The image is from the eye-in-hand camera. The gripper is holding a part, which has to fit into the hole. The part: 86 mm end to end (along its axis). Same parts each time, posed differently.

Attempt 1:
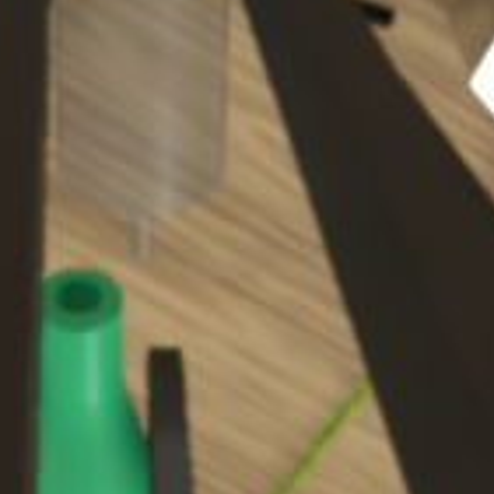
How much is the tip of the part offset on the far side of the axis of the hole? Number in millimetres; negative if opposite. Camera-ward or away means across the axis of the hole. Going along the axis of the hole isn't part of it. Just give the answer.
+1
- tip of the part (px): (140, 251)
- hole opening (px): (78, 296)
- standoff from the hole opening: 7 mm

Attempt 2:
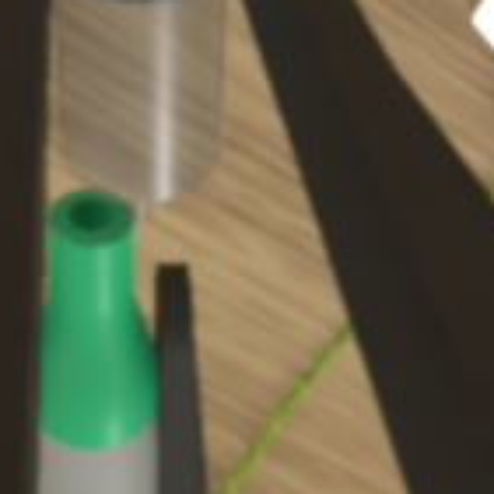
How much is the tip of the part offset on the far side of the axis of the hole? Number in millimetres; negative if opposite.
-1
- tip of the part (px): (139, 217)
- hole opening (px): (90, 214)
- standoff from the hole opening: 0 mm

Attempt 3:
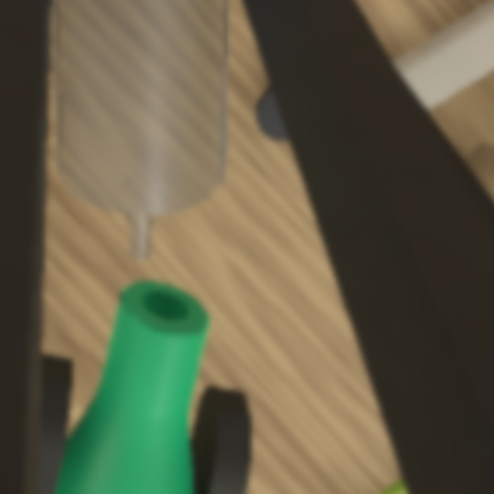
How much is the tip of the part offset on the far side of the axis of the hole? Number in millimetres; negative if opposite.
0
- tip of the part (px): (141, 252)
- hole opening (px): (165, 305)
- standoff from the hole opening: 6 mm

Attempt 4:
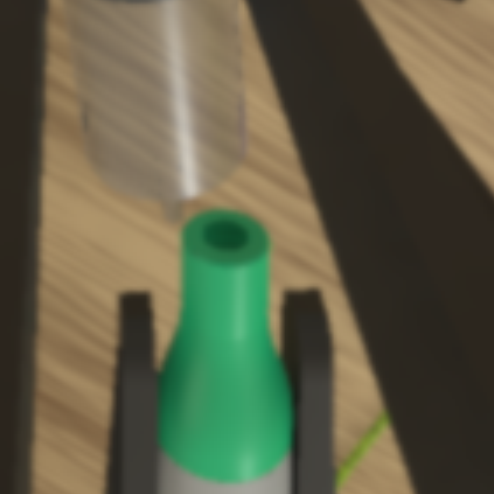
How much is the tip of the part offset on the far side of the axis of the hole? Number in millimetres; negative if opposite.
+2
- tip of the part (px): (174, 215)
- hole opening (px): (225, 235)
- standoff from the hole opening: 1 mm

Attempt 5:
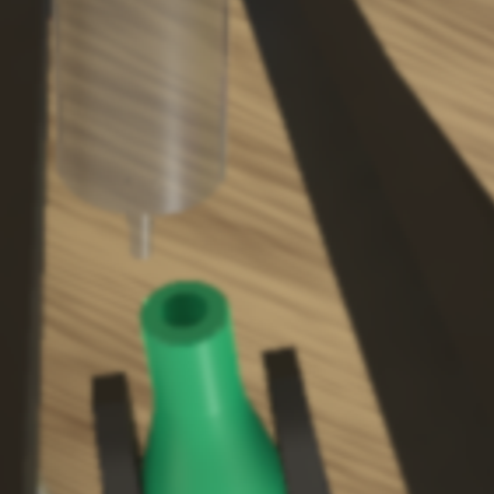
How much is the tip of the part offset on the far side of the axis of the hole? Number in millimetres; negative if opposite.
+1
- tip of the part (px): (141, 252)
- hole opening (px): (183, 309)
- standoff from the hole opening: 9 mm

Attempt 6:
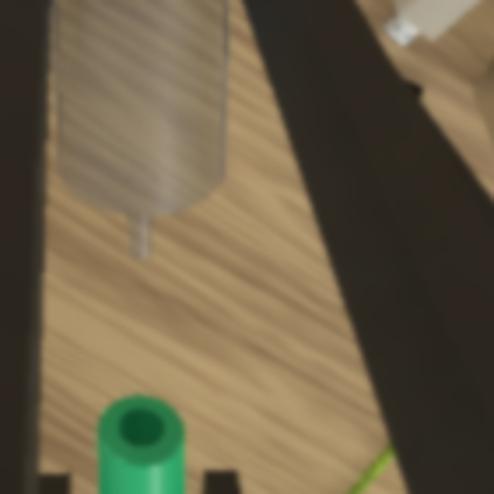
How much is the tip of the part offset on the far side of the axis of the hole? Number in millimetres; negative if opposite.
0
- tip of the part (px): (141, 252)
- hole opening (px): (141, 427)
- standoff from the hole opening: 29 mm

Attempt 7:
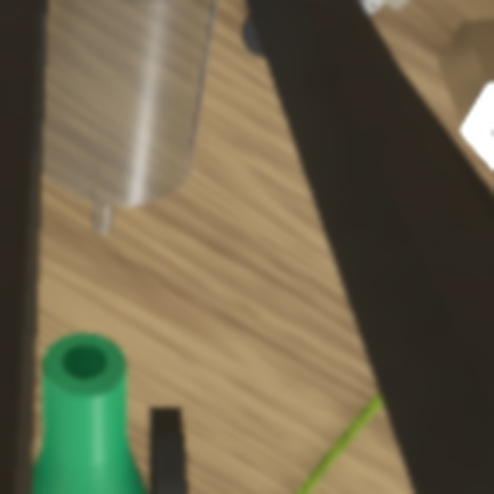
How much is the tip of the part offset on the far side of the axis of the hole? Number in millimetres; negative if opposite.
0
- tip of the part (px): (101, 226)
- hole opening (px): (84, 361)
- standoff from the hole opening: 23 mm

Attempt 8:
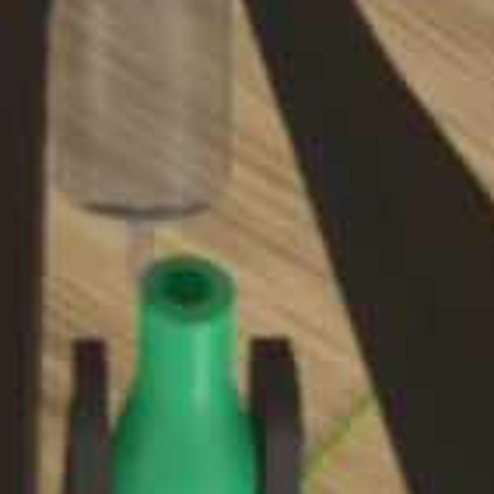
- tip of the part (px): (141, 283)
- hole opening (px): (186, 286)
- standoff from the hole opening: 0 mm
